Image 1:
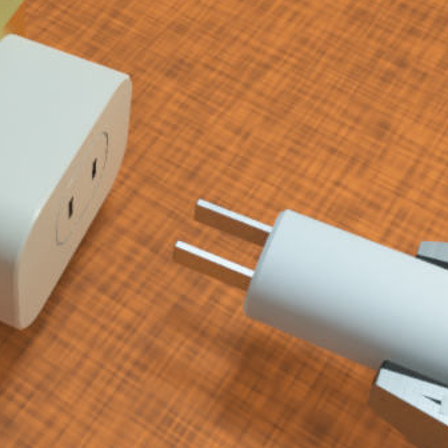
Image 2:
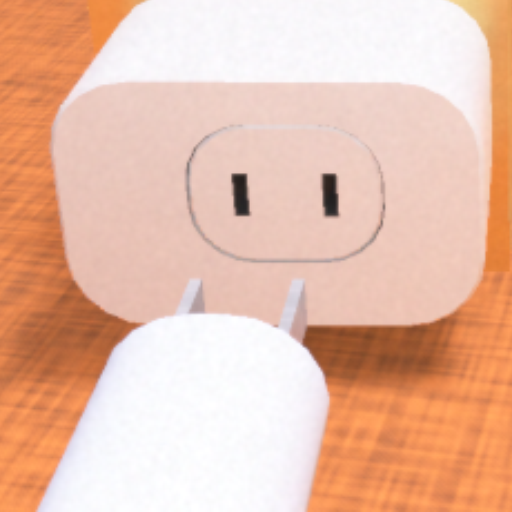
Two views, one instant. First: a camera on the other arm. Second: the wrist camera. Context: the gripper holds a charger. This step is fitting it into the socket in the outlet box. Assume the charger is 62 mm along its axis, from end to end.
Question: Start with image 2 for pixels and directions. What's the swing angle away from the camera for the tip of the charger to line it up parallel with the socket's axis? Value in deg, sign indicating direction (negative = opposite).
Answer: 0.0
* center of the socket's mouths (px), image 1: (82, 188)
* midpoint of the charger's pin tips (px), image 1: (184, 229)
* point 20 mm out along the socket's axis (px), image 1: (162, 220)
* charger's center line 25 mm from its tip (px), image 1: (292, 272)
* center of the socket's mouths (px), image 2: (285, 195)
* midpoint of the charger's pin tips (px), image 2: (249, 299)
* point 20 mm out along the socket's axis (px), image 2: (258, 274)
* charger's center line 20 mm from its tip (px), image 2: (213, 403)
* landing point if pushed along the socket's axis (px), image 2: (284, 195)
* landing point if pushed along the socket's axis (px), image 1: (82, 188)
